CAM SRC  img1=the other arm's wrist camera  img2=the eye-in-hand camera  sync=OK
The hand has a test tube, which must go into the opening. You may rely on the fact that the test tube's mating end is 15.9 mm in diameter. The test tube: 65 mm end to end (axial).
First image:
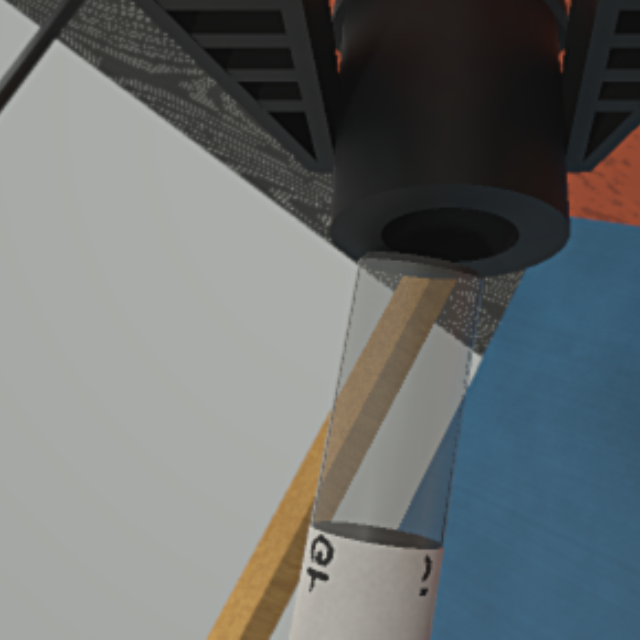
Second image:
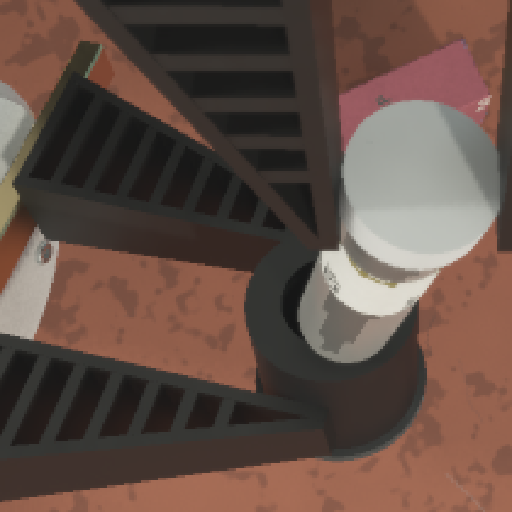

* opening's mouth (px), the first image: [450, 236]
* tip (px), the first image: [422, 263]
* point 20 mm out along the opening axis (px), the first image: [450, 398]
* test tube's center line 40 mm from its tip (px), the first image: [365, 606]
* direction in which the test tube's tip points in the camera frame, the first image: [0.16, -0.95, 0.27]
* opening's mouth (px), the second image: [331, 300]
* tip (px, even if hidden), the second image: [345, 317]
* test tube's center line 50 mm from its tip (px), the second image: [400, 219]
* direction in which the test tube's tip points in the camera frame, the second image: [-0.20, 0.39, 0.90]
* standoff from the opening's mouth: 2.2 mm
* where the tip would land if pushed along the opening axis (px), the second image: [346, 323]
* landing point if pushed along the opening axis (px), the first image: [422, 247]

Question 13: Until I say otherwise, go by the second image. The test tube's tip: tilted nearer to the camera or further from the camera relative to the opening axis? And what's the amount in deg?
further, 14 degrees

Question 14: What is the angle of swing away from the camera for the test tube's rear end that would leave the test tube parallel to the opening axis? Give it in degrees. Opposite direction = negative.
+14

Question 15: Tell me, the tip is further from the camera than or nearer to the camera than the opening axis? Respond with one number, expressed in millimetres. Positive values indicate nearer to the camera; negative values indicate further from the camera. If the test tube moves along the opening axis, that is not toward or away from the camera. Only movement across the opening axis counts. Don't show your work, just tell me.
+4.6

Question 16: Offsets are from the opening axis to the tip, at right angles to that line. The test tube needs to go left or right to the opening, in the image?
Left

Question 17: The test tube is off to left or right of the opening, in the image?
Right

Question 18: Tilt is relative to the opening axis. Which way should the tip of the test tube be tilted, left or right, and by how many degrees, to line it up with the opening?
Right, 9 degrees

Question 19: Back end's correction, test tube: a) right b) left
b
